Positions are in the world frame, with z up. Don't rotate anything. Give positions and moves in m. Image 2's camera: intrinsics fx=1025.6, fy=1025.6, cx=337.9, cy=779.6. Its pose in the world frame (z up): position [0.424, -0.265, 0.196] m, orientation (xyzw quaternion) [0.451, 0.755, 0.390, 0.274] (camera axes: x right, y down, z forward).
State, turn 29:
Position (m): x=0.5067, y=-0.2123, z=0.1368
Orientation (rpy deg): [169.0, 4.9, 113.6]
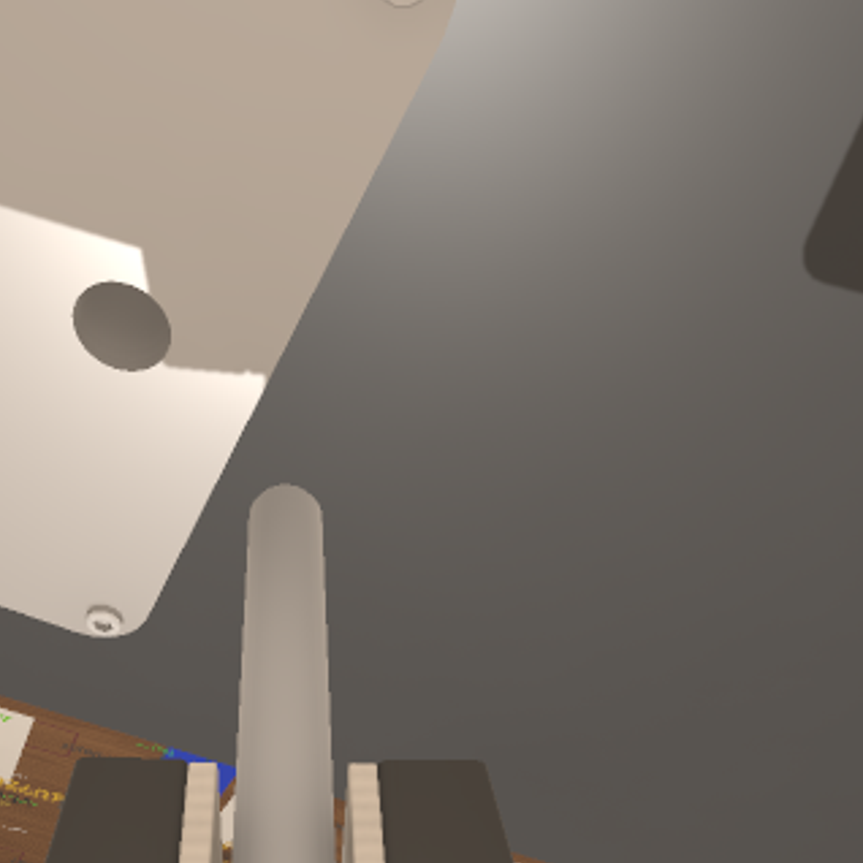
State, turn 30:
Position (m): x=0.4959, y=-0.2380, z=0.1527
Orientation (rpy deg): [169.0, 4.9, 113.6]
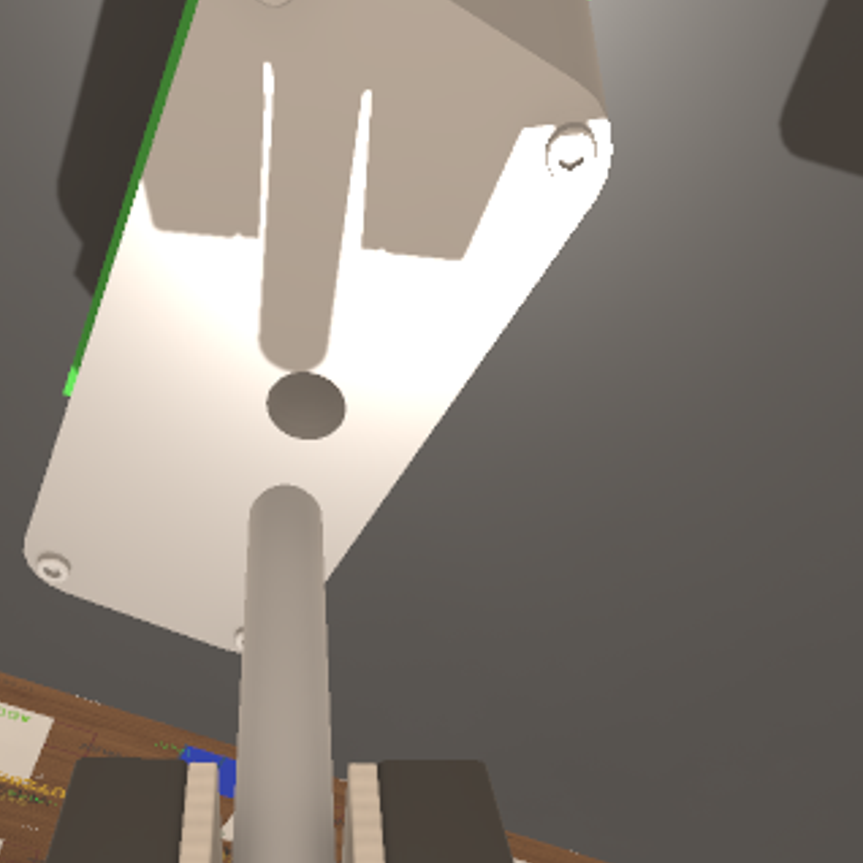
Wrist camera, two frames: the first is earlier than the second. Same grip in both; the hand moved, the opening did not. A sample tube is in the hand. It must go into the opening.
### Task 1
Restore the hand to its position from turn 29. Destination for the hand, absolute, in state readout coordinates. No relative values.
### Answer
x=0.5067, y=-0.2123, z=0.1368
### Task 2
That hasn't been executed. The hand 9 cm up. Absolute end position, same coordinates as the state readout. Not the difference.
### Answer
x=0.4959, y=-0.2380, z=0.2427
